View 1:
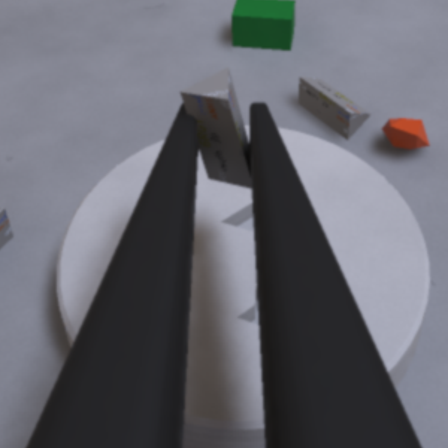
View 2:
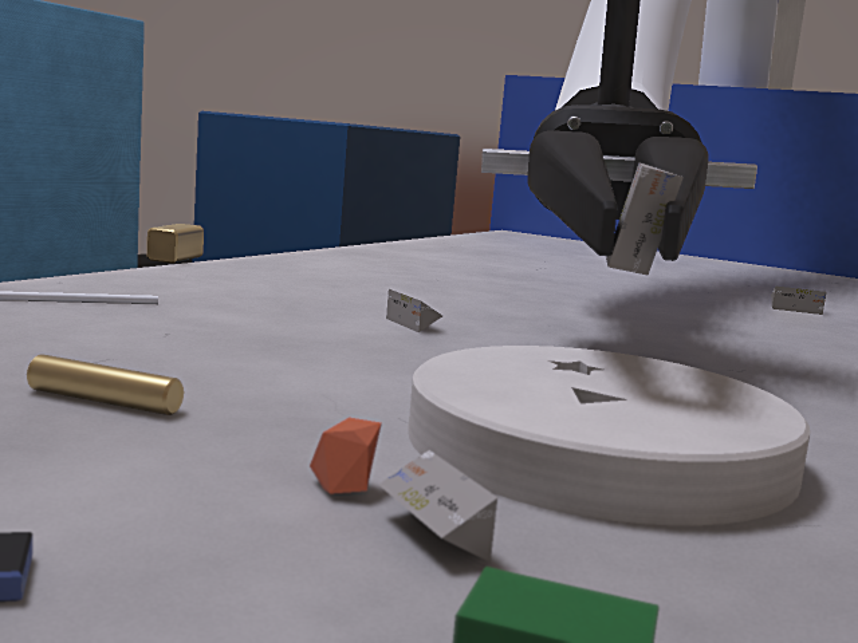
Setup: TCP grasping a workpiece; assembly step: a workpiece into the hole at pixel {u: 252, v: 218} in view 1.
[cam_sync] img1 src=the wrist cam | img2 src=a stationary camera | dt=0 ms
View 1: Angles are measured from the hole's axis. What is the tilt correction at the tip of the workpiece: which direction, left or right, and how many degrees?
Left, 11.4°
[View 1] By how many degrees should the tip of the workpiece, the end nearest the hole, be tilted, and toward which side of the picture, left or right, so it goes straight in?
11.4° to the left
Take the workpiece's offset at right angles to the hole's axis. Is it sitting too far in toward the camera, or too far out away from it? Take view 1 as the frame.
Too far in toward the camera
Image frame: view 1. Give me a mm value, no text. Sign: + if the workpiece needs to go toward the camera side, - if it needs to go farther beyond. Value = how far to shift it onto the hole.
-14.5
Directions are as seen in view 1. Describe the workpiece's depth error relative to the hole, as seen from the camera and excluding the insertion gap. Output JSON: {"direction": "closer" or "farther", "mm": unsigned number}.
{"direction": "closer", "mm": 14.5}
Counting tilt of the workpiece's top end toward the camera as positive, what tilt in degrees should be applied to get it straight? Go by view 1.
3.2°
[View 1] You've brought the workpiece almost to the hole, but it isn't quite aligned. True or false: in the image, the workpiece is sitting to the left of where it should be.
True
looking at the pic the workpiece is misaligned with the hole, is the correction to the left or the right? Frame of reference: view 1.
to the right
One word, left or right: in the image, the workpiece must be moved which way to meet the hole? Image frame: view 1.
right
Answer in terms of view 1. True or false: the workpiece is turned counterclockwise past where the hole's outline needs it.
False
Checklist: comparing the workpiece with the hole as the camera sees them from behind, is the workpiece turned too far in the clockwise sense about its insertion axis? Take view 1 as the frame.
Yes
